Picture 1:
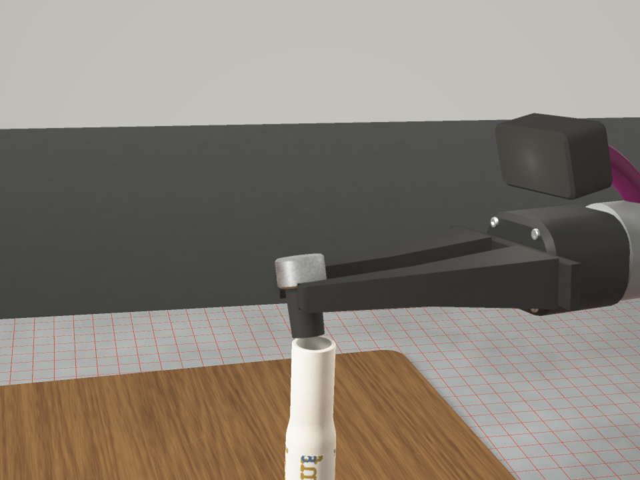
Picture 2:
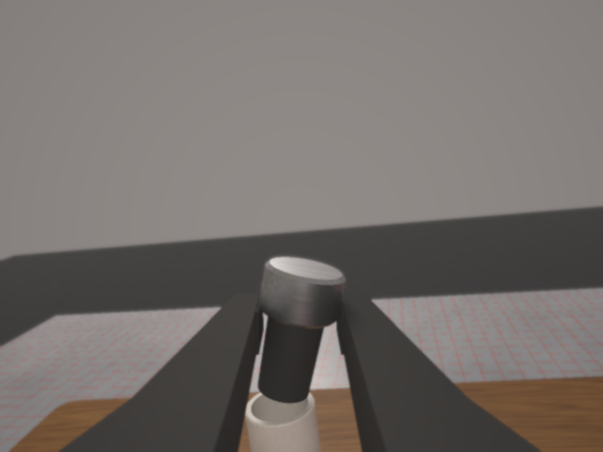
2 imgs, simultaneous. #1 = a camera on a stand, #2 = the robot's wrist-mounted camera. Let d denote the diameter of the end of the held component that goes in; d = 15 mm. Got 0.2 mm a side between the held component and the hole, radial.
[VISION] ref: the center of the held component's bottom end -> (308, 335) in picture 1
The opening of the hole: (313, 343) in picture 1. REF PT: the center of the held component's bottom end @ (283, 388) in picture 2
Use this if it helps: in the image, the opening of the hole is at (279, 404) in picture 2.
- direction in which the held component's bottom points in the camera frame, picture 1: [0.12, 0.99, 0.04]
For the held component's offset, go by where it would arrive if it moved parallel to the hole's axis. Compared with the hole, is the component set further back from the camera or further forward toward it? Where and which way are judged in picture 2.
Further back
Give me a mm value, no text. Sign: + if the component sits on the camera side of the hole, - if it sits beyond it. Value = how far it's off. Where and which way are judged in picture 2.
-2
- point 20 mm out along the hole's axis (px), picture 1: (315, 299)
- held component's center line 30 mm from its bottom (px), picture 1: (300, 266)
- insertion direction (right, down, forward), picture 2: [0.12, 0.97, 0.20]
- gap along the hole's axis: 0.003 m
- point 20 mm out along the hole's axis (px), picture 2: (269, 334)
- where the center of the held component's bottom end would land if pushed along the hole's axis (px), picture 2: (284, 399)
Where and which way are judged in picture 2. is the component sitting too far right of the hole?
yes
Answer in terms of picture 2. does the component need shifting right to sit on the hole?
no
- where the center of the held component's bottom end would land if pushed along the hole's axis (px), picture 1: (308, 342)
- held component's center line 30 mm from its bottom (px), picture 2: (303, 282)
